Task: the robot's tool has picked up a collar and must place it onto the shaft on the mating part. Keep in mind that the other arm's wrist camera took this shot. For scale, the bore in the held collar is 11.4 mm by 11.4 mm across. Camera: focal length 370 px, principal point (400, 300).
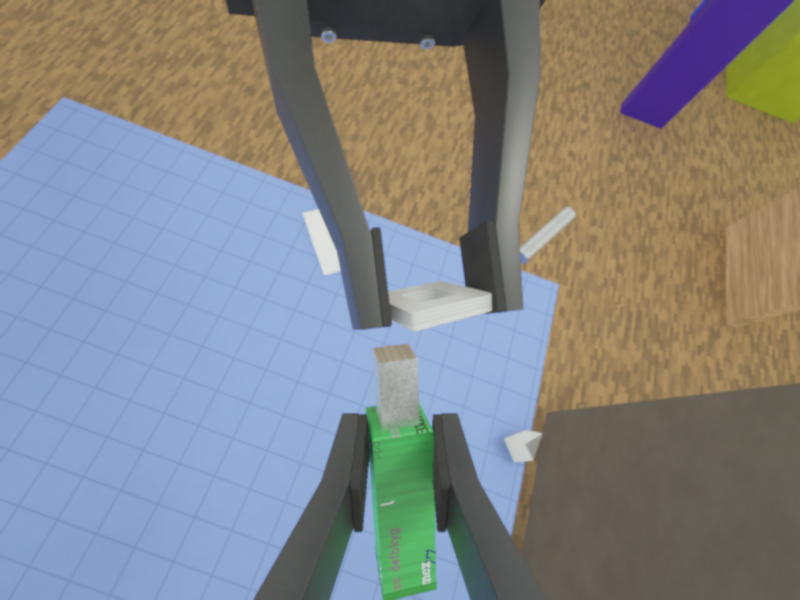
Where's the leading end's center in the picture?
(429, 311)
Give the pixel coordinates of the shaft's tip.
(394, 352)
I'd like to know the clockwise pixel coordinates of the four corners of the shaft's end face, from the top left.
(372, 347), (408, 343), (417, 358), (378, 363)
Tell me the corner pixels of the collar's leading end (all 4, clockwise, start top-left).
(371, 311), (441, 295), (493, 311), (413, 332)
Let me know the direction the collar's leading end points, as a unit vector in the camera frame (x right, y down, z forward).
[0.09, 0.96, 0.25]
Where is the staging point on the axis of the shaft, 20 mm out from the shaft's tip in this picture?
(390, 283)
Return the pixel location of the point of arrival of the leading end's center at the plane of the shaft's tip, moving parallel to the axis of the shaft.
(430, 348)
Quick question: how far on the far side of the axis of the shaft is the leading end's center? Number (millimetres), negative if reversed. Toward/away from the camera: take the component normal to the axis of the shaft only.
2
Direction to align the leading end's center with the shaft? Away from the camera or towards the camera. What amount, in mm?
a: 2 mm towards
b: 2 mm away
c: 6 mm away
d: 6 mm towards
a
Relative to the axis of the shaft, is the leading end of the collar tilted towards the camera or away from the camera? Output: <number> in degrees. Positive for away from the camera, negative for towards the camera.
-1
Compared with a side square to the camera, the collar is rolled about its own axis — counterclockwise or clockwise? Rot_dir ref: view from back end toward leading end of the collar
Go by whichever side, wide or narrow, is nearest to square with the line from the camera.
counterclockwise
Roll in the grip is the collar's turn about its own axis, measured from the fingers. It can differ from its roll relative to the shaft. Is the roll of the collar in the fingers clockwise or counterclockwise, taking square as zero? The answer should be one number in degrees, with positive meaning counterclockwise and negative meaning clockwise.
12
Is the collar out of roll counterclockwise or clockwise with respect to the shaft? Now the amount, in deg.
counterclockwise, 16°
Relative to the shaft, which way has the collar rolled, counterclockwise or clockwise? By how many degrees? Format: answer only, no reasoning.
counterclockwise, 16°
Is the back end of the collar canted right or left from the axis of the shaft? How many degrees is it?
left, 3°
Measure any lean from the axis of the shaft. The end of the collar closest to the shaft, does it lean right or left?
It leans right.
